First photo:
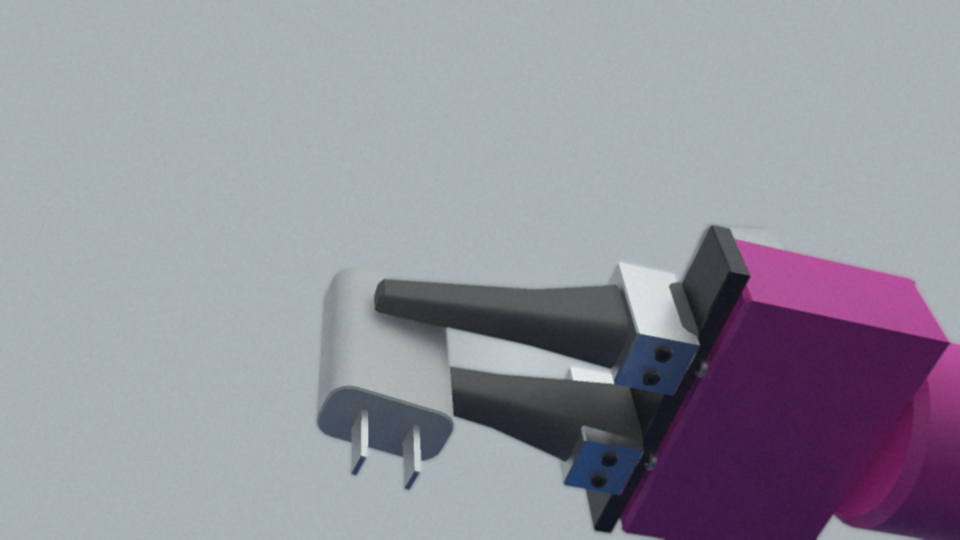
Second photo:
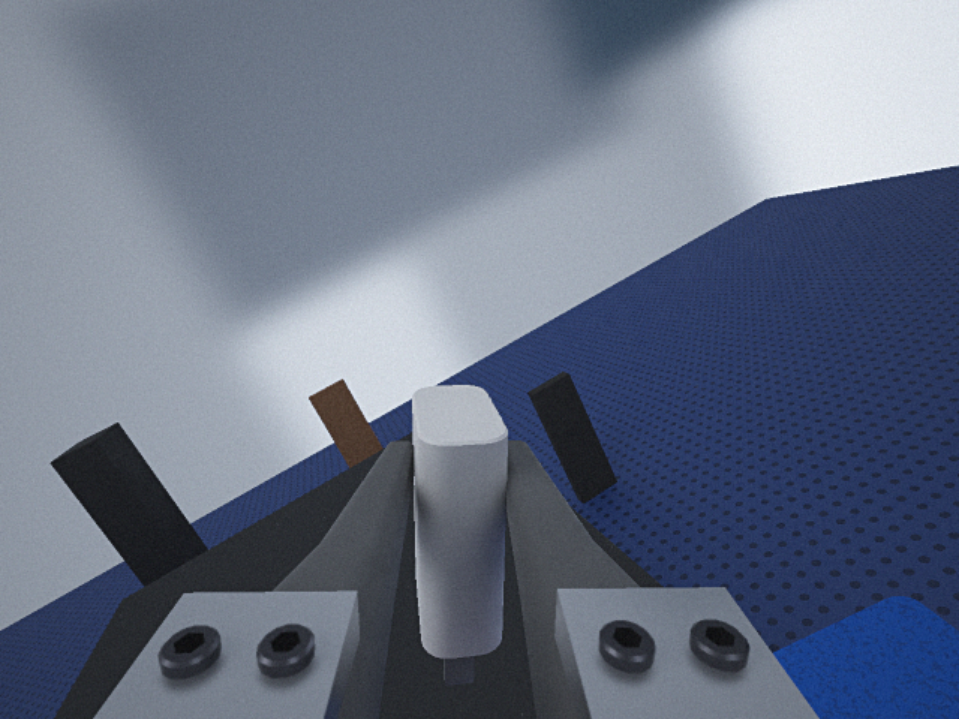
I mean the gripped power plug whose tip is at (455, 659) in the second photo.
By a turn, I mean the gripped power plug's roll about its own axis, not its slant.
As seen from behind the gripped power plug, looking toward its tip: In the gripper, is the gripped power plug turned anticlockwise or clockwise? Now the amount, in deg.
Anticlockwise, 7.4 deg
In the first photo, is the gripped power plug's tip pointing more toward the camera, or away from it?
Toward
